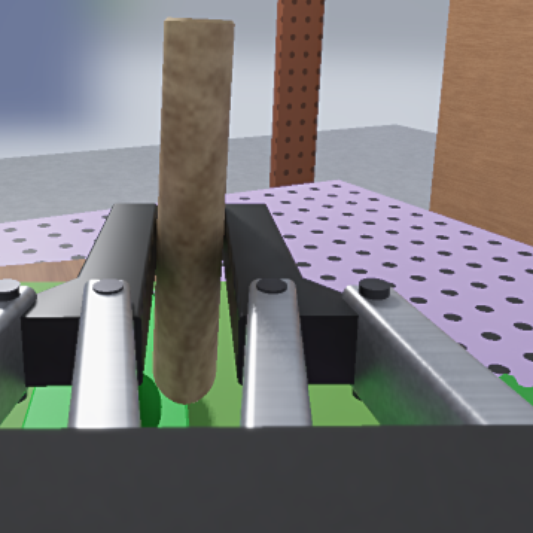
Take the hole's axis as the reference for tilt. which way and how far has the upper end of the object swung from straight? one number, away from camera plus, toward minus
+2°

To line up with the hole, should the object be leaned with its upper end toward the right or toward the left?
Its upper end should be leaned toward the left.

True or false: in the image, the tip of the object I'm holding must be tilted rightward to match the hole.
True

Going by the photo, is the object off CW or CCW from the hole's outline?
It's off 3° CW.

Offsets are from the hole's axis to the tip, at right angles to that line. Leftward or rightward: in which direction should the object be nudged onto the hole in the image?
Leftward

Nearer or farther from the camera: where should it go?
farther

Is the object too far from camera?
No

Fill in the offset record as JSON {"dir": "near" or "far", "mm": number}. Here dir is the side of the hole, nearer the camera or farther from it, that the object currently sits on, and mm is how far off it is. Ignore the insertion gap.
{"dir": "near", "mm": 8.5}
